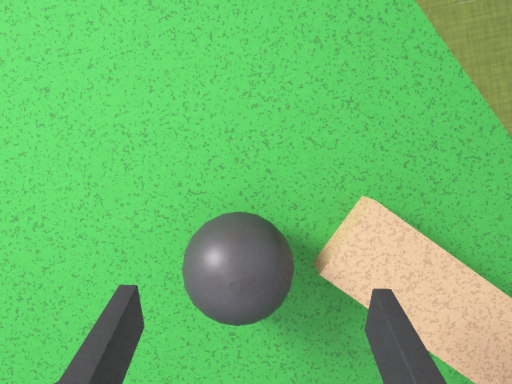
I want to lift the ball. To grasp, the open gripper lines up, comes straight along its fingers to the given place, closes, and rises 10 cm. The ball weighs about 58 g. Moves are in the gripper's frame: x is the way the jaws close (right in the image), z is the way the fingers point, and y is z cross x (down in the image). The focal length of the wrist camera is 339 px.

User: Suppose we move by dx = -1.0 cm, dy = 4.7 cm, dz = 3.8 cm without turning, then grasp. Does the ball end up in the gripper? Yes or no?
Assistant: No

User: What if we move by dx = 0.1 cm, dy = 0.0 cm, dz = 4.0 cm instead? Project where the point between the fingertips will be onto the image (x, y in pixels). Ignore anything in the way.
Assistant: (257, 249)

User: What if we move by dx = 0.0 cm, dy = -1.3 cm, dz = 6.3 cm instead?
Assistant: (256, 204)

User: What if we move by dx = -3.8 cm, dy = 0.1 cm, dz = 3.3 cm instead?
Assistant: (175, 258)

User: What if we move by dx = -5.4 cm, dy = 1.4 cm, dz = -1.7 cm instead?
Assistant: (100, 371)
